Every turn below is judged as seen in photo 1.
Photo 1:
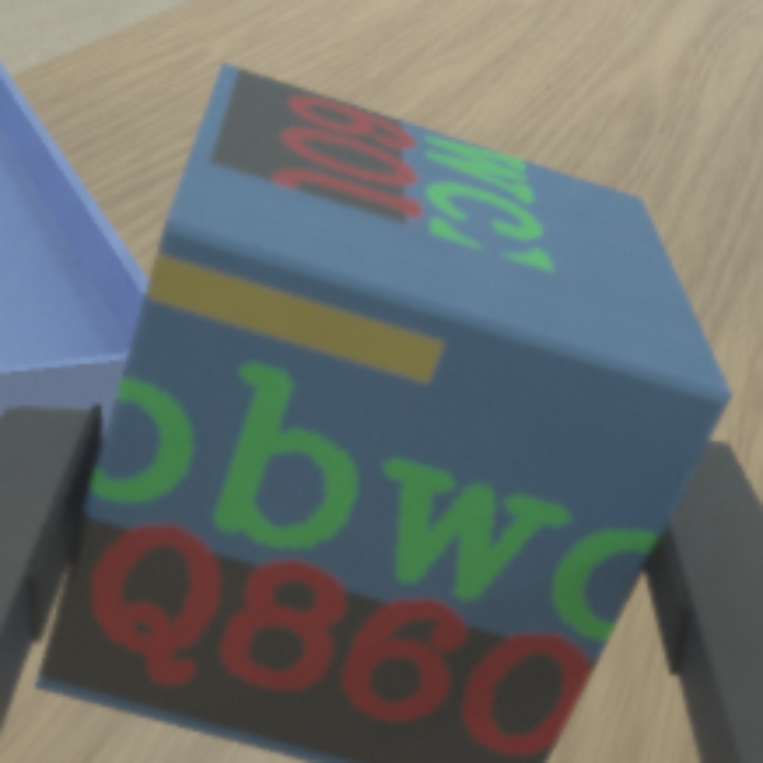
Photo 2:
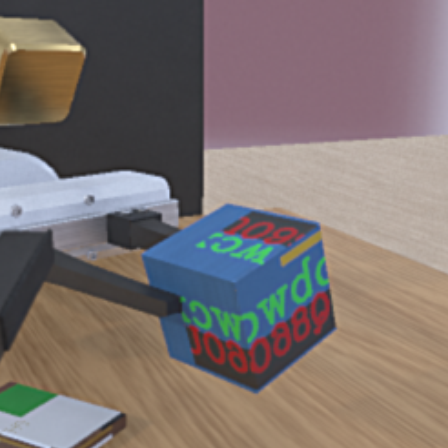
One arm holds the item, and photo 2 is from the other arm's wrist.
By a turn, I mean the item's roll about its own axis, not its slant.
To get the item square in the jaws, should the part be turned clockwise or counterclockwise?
Counterclockwise
